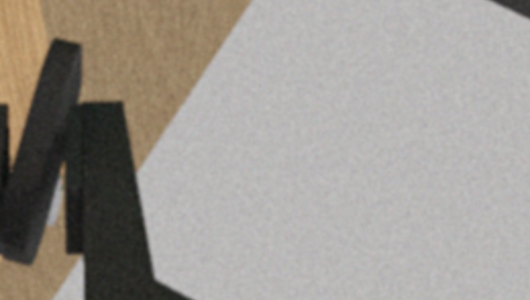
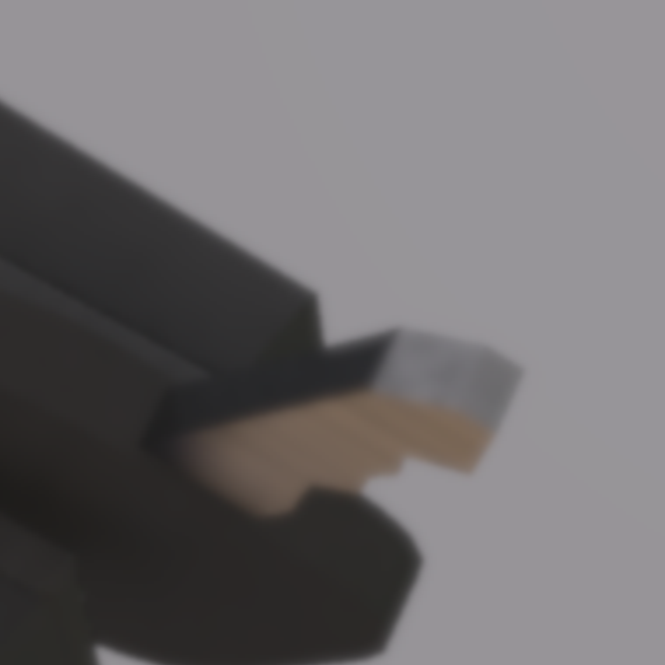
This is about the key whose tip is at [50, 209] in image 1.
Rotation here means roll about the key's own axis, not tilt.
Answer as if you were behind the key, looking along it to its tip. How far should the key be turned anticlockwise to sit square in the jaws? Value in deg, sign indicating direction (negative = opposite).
16

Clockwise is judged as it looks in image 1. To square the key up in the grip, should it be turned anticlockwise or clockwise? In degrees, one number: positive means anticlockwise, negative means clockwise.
16

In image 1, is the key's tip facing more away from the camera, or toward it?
Away

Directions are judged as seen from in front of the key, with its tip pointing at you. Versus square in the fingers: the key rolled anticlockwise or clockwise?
Anticlockwise
